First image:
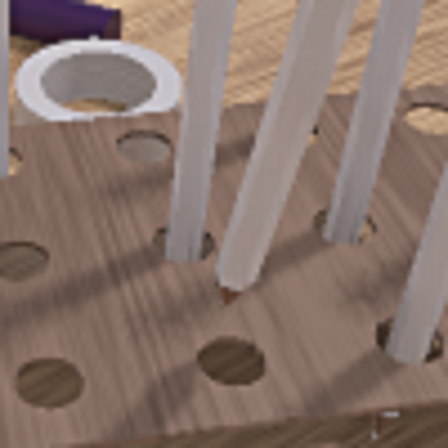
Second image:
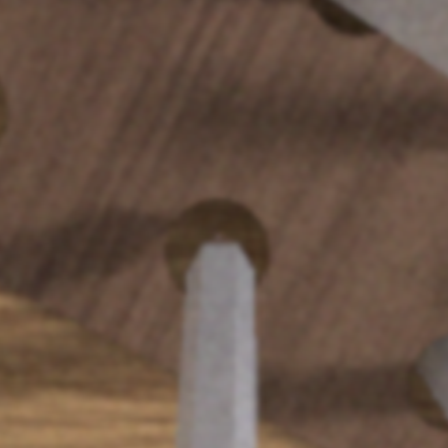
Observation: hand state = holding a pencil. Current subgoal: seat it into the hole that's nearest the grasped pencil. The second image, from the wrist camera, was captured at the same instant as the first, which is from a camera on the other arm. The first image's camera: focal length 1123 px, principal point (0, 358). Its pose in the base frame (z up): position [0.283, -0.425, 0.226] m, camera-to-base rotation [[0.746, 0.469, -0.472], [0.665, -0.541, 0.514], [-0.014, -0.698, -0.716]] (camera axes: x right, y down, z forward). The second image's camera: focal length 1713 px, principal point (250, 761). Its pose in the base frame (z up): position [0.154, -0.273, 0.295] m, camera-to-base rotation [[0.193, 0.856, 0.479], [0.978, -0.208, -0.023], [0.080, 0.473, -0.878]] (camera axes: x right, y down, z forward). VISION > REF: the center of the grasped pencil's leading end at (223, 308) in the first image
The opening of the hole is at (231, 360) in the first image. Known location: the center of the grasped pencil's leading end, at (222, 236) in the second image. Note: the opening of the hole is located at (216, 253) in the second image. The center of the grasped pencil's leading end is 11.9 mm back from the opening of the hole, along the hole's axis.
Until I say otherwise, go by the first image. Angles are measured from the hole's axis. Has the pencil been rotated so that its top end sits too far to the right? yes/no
yes
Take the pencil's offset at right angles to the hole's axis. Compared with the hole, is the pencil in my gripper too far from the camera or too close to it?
It's too far from the camera.
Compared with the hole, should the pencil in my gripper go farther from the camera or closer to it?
It should go closer to the camera.
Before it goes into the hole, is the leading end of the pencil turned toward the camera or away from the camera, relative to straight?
away
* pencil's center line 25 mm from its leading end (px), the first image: (249, 232)
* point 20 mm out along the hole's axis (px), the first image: (245, 291)
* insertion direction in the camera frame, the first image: [0.01, 0.70, 0.72]
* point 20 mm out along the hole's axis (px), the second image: (226, 286)
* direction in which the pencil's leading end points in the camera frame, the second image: [0.00, -0.63, 0.78]
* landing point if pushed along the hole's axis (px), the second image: (216, 218)
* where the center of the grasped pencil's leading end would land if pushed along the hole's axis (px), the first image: (216, 348)
